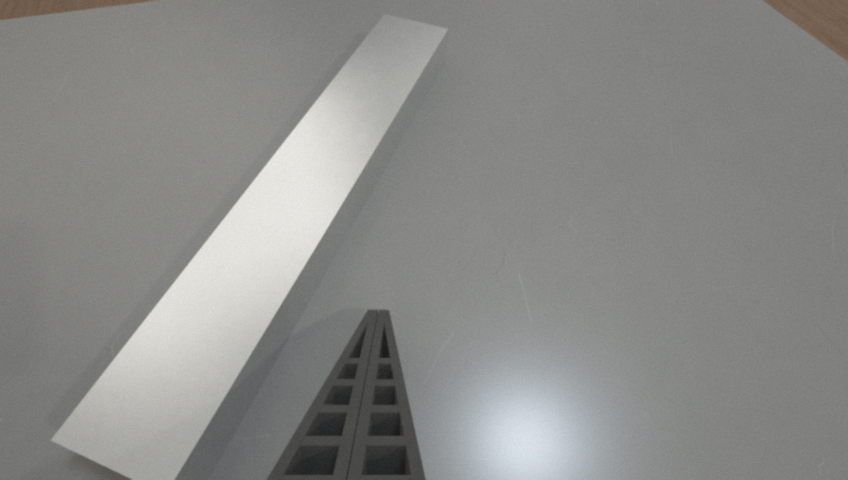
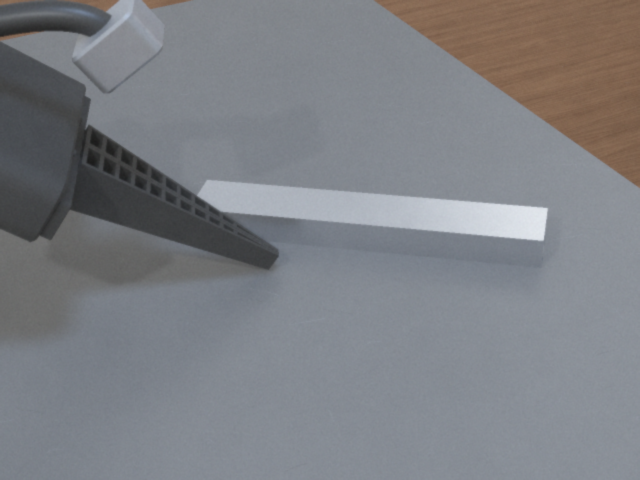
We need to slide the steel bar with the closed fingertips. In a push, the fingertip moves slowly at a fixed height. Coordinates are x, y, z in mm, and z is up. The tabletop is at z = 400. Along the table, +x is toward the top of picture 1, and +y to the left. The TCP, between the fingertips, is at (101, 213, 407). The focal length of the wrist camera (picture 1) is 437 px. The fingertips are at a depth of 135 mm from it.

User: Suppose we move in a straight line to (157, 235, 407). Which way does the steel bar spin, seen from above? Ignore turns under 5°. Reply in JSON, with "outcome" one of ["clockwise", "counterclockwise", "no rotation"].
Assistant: {"outcome": "no rotation"}

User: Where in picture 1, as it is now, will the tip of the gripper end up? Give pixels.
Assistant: (330, 185)
